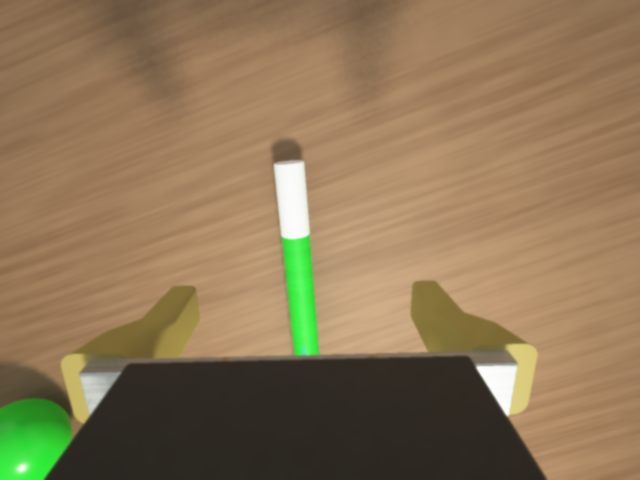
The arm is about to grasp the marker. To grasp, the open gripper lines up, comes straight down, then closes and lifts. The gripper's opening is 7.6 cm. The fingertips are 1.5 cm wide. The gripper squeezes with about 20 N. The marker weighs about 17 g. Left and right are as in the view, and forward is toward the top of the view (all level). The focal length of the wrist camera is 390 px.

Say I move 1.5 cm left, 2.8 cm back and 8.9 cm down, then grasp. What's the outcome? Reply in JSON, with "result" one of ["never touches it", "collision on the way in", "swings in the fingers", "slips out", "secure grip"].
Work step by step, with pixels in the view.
Open fingertips: (219, 276) and (347, 273)
Their height above the table: 0.5 cm
Way in: clear.
The fingers overlap it by 1.1 cm from their tips.
Width at the pads: 1.6 cm
Once gripped, the pads press on it head-on.
Weight: about 17 g
Center of mass: (300, 281), 0.3 cm horizontally from the middle of where it's gripped
The pads can hold that.
Answer: {"result": "secure grip"}

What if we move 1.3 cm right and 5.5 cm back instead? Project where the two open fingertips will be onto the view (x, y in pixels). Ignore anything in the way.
(244, 426) and (433, 421)

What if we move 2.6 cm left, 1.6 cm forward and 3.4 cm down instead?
(154, 233) and (333, 229)

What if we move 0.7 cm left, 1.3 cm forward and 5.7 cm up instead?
(80, 380) and (447, 372)

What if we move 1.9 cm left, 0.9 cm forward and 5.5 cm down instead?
(188, 233) and (346, 230)
